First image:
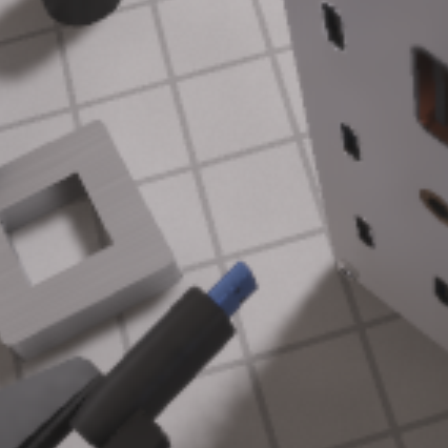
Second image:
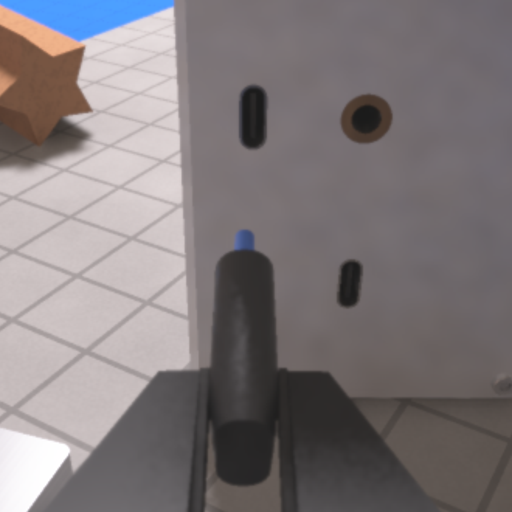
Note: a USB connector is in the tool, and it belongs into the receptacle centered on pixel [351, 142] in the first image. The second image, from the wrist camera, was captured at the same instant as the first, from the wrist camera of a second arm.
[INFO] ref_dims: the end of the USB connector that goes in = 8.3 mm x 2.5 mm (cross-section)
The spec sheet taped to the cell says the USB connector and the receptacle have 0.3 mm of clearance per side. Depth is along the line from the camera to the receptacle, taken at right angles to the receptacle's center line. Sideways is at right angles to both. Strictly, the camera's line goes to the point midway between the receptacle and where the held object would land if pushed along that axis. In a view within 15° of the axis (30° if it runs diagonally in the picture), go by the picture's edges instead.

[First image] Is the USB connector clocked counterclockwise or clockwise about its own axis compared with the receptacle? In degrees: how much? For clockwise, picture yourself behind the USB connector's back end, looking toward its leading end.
0 degrees
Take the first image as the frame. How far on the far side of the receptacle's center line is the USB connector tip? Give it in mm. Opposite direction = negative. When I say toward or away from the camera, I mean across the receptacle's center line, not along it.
9.5
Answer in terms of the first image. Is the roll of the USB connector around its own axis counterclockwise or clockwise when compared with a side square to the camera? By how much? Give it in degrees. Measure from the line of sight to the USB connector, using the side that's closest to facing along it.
counterclockwise, 23 degrees
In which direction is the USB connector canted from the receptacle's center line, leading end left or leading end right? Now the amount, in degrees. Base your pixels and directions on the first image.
left, 1 degree
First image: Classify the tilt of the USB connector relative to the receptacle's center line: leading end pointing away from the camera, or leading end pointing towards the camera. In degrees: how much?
towards, 3 degrees
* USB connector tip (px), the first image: (249, 273)
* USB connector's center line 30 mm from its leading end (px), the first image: (102, 426)
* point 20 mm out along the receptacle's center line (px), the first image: (251, 240)
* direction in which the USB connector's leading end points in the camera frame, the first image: [0.64, -0.66, 0.40]
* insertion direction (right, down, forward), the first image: [0.64, -0.63, 0.45]
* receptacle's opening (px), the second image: (253, 118)
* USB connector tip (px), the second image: (244, 255)
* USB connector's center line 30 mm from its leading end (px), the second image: (243, 429)
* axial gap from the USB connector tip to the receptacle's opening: 21.4 mm
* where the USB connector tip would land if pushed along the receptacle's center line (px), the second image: (245, 181)
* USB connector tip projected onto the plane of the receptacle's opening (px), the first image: (350, 171)
